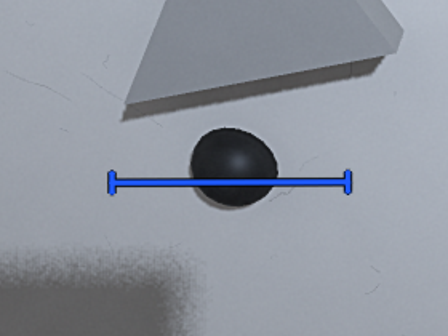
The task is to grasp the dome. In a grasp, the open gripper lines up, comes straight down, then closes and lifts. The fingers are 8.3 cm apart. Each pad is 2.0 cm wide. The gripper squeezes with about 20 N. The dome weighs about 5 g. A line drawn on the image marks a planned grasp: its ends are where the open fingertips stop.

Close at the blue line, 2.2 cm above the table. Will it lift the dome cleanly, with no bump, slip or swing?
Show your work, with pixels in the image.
Open fingertips: [112, 182] and [347, 182]
Way in: clear.
Between the pads: nothing. They close 0.6 cm short of it.
Answer: No
